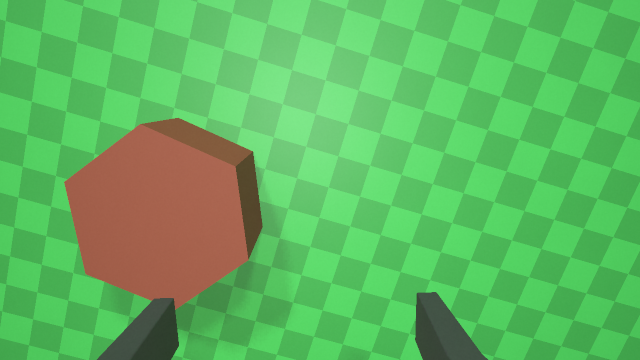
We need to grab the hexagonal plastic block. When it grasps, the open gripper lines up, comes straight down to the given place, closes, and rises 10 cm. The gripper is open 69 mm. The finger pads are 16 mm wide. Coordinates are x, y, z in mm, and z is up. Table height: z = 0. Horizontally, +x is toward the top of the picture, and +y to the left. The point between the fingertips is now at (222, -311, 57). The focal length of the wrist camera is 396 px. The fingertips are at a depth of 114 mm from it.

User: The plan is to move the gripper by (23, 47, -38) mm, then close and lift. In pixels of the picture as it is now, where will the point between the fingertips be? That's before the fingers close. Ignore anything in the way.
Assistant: (173, 208)

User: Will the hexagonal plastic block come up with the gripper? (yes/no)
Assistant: yes

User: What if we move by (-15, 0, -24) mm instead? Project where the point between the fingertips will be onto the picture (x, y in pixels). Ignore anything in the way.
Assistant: (300, 319)

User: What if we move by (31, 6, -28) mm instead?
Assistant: (281, 191)

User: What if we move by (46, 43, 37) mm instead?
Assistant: (31, 196)
